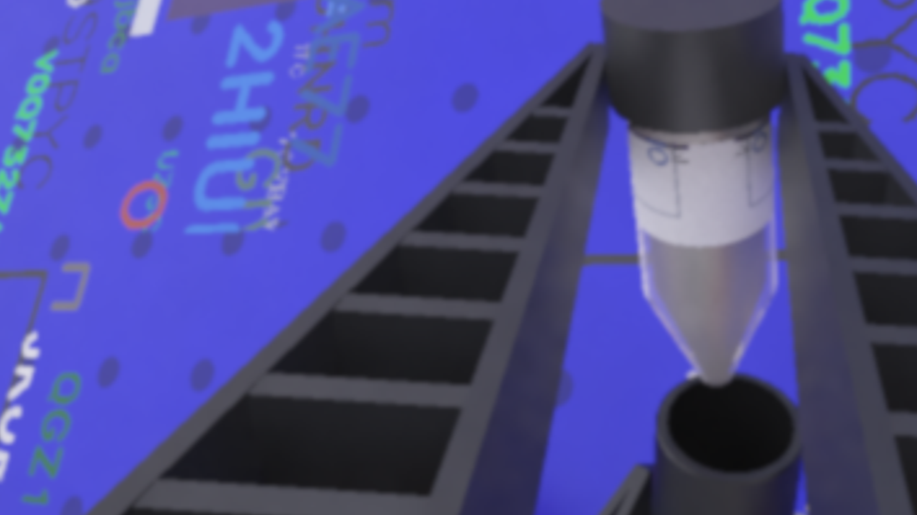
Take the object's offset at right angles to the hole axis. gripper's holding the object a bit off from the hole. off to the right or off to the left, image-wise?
to the left
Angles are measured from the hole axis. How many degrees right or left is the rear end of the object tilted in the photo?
6° left.
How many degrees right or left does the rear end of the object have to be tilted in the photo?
6° right.
